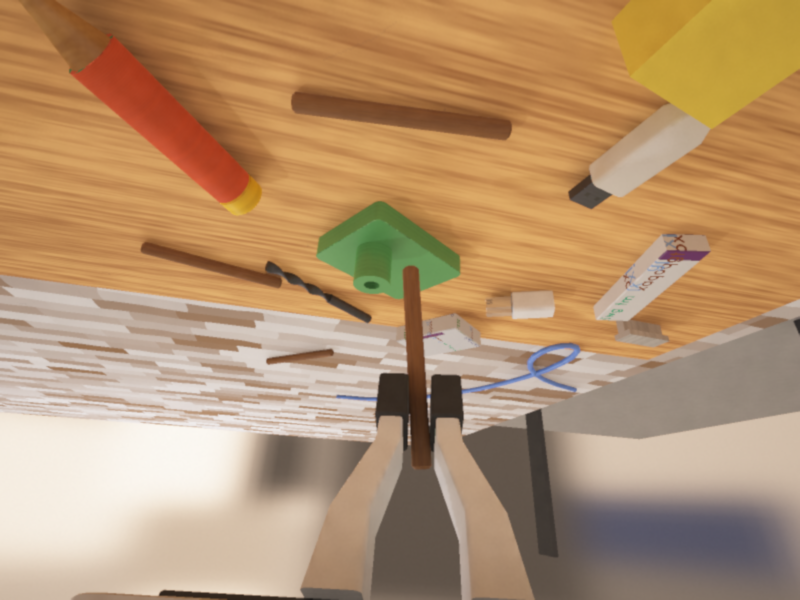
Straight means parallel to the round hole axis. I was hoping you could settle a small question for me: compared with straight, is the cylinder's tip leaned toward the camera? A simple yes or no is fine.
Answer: Yes
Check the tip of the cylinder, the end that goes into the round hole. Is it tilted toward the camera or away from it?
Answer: Toward the camera
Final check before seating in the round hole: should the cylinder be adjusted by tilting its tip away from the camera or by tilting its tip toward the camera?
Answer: It should be adjusted by tilting its tip 5° away from the camera.
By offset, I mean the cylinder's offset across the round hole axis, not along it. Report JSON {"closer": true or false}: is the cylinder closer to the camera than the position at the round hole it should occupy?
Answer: {"closer": true}
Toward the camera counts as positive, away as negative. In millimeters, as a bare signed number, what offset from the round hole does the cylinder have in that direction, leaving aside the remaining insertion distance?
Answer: 27.2
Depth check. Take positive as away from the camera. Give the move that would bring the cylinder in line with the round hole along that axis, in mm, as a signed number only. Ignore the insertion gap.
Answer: +27.2
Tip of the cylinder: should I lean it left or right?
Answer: Right.
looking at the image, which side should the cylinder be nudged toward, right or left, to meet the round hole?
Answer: left
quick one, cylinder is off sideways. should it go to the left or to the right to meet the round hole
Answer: to the left
